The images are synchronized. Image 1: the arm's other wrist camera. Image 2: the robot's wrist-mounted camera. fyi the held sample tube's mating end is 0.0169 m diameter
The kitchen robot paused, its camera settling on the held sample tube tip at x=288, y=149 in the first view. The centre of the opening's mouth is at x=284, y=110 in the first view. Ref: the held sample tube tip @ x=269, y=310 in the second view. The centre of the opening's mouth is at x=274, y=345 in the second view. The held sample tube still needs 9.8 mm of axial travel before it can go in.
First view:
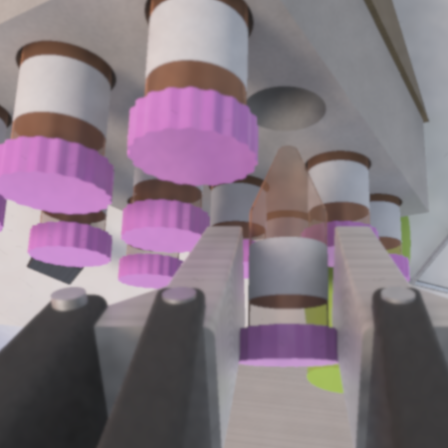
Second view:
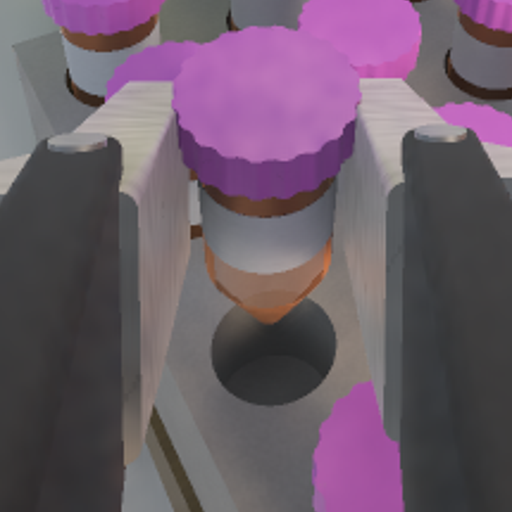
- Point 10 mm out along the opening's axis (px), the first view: x=284, y=150
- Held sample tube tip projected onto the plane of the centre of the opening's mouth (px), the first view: x=288, y=110
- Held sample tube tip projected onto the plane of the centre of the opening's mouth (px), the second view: x=269, y=344
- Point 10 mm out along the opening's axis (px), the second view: x=274, y=311
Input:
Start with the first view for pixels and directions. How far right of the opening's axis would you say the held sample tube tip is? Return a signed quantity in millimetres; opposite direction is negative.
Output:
0.7
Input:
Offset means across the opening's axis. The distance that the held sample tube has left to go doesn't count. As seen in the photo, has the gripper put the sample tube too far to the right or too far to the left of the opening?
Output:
It has put it too far to the right.
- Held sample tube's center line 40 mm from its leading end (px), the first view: x=288, y=325
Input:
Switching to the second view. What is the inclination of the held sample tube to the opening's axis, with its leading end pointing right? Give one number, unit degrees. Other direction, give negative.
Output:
0
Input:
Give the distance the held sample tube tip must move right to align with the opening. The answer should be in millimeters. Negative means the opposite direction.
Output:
0.7
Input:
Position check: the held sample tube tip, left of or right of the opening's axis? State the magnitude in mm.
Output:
Left, 0.7 mm
